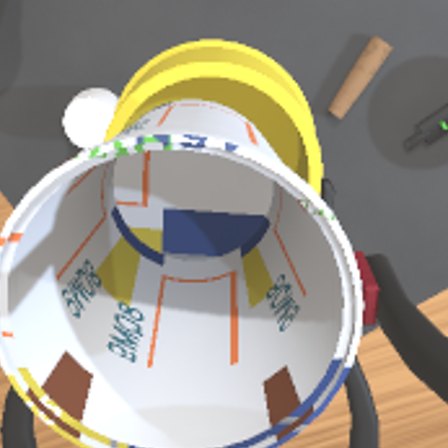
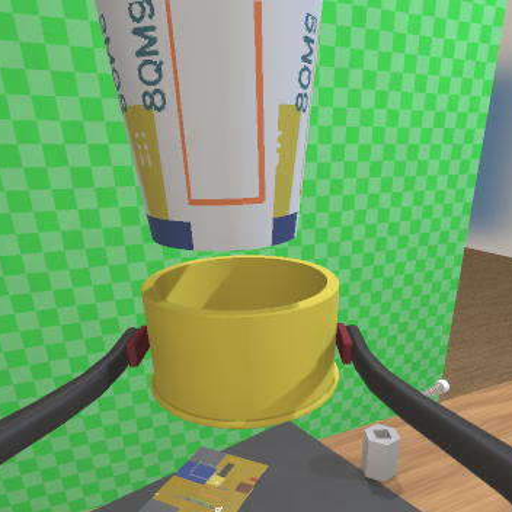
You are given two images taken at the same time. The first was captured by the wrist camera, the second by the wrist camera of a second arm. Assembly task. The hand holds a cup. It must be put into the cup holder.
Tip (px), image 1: (193, 185)
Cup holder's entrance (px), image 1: (211, 177)
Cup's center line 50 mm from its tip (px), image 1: (182, 271)
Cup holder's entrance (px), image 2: (241, 279)
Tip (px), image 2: (225, 233)
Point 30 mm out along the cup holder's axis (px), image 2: (236, 162)
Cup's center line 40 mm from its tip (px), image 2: (214, 54)
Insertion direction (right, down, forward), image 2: [0.01, 0.89, 0.45]
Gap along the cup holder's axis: 12.3 mm
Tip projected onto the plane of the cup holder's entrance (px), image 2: (228, 277)
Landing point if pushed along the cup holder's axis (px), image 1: (195, 170)
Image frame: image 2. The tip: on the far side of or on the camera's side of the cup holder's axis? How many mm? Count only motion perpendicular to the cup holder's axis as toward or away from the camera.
Far side, 1.8 mm
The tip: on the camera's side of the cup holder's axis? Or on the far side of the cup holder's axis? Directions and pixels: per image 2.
Far side
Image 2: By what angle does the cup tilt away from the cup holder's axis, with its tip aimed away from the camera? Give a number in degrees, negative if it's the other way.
0
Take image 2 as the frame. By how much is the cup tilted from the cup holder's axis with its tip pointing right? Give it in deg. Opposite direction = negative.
0
